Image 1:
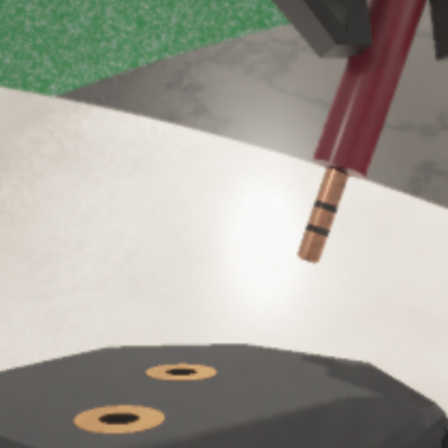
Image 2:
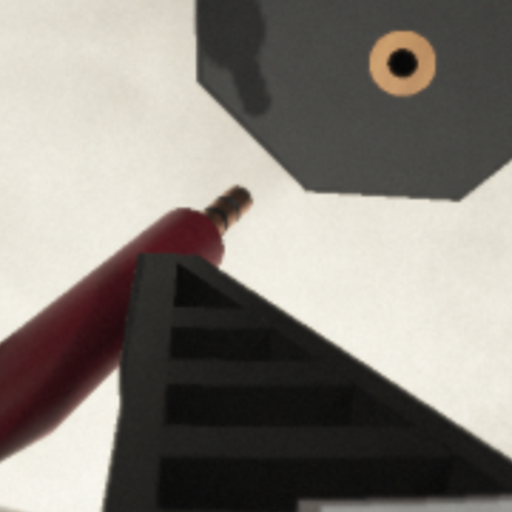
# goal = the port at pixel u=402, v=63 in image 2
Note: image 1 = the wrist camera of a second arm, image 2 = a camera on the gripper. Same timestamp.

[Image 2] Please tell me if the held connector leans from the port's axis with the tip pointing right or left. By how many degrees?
17 deg right

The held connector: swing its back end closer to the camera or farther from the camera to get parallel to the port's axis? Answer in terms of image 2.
Farther

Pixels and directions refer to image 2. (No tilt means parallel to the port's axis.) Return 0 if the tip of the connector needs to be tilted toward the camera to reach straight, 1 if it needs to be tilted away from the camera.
0

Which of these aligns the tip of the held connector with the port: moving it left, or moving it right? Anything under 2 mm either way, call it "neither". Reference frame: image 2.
Right

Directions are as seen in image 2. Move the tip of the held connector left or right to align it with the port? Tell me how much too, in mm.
19 mm right

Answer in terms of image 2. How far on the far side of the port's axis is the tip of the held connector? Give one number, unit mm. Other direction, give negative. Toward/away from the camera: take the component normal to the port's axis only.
13
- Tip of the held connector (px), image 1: [306, 261]
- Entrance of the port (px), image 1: [181, 372]
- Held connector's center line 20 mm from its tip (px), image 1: [352, 130]
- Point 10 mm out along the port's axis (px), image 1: [181, 287]
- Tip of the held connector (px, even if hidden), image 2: [240, 198]
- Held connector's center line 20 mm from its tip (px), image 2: [162, 266]
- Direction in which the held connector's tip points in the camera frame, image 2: [0.46, -0.38, 0.80]
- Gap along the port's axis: 12 mm
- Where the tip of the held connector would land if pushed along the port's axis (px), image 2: [249, 160]
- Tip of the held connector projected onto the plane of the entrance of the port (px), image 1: [303, 347]

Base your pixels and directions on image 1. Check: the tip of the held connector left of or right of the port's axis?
Right

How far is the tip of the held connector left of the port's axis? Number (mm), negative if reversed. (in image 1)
-16

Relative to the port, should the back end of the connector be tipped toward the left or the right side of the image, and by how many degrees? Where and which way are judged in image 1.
Toward the left side, 17 degrees

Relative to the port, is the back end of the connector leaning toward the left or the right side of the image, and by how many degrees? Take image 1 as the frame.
Toward the right side, 17 degrees
